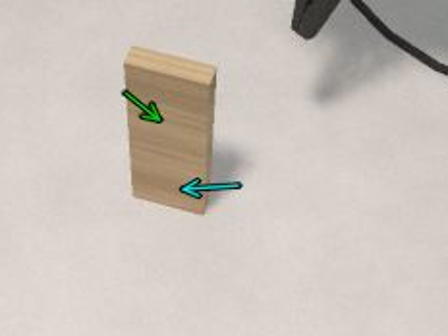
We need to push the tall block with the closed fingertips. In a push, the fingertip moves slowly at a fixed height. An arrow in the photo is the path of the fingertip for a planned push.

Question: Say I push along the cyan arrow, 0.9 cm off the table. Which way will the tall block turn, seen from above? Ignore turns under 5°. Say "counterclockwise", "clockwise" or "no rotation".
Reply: clockwise
